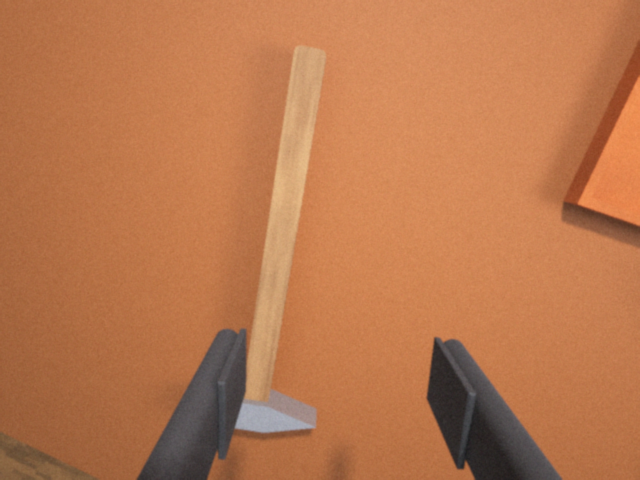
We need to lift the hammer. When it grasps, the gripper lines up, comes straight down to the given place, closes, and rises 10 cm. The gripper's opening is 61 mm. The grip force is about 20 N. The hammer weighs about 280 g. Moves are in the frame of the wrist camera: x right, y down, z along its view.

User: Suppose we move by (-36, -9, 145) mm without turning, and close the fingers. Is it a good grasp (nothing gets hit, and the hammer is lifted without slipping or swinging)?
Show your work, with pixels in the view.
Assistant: Open fingertips: (233, 283) and (320, 288)
Their height above the table: 5 mm
Way in: clear.
The fingers overlap it by 11 mm from their tips.
Width at the pads: 22 mm
Once gripped, the pads press on it head-on.
Weight: about 280 g
Center of mass: (254, 382), 75 mm horizontally from the middle of where it's gripped
The pads can hold that.
Answer: Yes.
